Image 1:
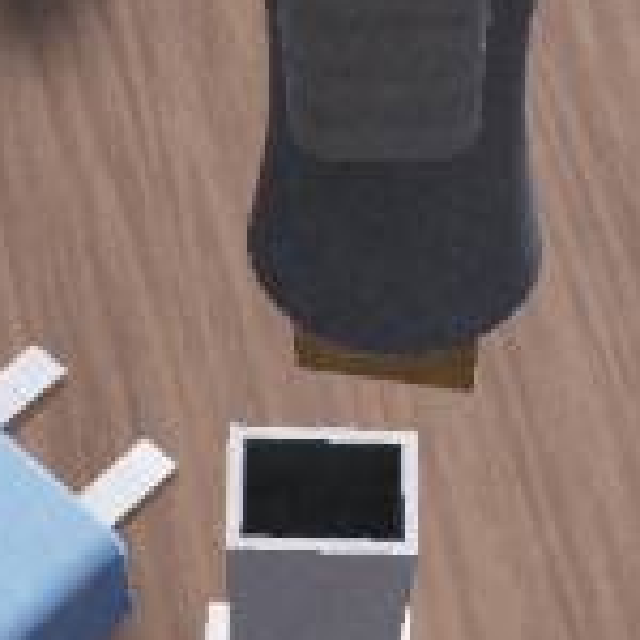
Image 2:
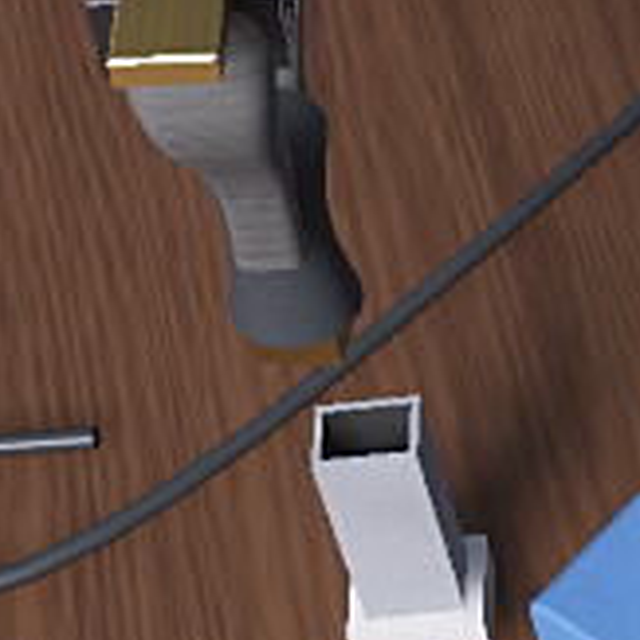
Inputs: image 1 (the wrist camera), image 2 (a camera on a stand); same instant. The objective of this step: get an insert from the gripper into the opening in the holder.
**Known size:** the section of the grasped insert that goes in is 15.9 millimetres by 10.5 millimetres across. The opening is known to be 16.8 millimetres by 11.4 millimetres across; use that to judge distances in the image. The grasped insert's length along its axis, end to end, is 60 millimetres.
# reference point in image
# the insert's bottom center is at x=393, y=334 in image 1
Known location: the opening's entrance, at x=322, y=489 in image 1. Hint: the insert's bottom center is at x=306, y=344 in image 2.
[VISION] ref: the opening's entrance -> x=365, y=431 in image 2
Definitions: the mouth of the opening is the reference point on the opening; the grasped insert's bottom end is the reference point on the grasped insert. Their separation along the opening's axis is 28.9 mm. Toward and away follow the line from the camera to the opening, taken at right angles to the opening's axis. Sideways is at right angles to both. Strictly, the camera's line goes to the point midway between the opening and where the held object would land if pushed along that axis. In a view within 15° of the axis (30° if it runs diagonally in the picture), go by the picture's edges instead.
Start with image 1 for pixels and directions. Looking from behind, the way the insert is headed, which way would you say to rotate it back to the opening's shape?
Counterclockwise.

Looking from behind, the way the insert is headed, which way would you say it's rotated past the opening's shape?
Clockwise.

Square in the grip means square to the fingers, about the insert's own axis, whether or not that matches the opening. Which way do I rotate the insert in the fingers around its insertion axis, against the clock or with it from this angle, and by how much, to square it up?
Against the clock, 9°

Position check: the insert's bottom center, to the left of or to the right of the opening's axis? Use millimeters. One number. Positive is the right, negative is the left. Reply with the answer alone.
+5.3

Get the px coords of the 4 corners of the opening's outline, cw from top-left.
x=245, y=439, x=401, y=445, x=402, y=539, x=241, y=534

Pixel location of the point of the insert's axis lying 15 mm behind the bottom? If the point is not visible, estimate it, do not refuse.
x=395, y=227

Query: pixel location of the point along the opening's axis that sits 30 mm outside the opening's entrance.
x=335, y=327

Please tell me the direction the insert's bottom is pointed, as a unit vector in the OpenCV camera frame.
[0.00, 0.37, 0.93]

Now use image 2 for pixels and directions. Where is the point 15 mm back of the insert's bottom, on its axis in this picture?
x=294, y=294

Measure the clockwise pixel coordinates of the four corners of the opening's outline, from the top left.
x=324, y=412, x=410, y=403, x=408, y=450, x=320, y=459

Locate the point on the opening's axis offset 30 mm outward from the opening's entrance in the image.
x=334, y=336

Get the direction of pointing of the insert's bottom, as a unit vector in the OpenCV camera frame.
[-0.02, 0.68, 0.73]

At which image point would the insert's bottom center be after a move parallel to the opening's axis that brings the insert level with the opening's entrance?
x=338, y=435

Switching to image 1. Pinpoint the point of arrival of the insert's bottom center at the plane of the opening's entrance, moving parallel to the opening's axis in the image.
x=373, y=488
